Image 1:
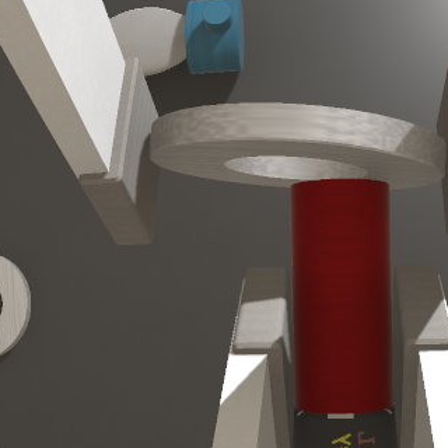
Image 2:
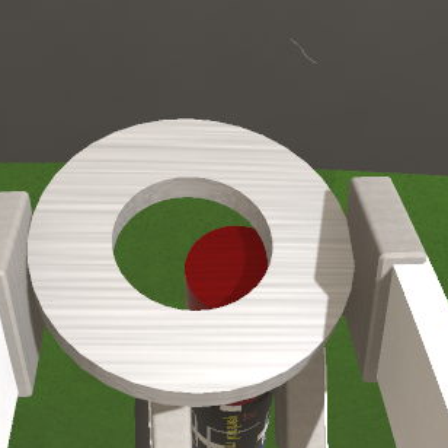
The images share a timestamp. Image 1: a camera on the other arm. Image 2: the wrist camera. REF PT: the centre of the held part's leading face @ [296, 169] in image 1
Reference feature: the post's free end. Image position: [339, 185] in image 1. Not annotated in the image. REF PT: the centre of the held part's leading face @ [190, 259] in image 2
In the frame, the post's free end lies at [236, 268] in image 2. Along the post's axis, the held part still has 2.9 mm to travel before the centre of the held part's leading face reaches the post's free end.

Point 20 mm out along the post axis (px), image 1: [338, 65]
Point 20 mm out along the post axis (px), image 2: [240, 185]
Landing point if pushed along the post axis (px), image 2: [191, 269]
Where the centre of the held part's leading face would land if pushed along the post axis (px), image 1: [296, 186]
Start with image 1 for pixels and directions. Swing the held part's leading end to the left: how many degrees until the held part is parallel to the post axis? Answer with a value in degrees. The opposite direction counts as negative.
-4.8
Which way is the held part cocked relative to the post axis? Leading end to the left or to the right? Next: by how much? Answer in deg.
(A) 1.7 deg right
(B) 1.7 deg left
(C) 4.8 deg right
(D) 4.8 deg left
D
